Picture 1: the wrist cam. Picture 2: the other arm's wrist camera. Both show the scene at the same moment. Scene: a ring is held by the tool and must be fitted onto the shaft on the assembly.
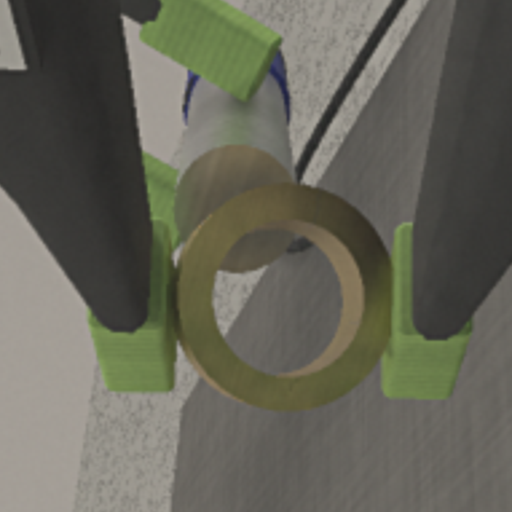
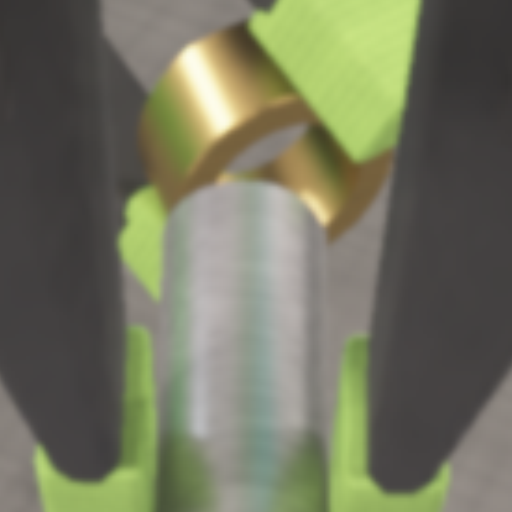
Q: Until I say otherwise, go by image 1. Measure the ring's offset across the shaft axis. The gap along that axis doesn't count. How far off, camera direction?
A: 7 mm too far from the camera.

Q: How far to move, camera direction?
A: 7 mm toward the camera.

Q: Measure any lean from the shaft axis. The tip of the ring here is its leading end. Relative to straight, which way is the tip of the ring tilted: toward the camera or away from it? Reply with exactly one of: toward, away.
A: away

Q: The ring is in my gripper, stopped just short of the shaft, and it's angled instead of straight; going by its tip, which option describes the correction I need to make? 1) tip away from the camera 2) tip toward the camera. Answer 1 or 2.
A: 2

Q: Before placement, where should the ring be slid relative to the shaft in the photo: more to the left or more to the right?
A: It should be slid more to the left.

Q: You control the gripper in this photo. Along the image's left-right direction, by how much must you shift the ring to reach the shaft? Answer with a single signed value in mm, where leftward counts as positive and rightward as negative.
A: +4 mm

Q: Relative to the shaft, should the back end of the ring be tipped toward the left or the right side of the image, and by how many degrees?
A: Toward the left side, 9 degrees

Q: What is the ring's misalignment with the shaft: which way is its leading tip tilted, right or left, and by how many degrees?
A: Left, 9 degrees
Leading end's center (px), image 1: (273, 302)
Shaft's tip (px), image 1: (237, 210)
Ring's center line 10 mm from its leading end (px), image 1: (288, 299)
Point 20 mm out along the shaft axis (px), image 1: (236, 261)
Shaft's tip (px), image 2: (244, 243)
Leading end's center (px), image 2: (285, 189)
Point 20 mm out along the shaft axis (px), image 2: (245, 82)
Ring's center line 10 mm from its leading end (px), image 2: (248, 114)
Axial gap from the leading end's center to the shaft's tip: 13 mm
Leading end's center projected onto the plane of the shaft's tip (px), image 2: (285, 295)
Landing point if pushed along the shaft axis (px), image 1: (270, 266)
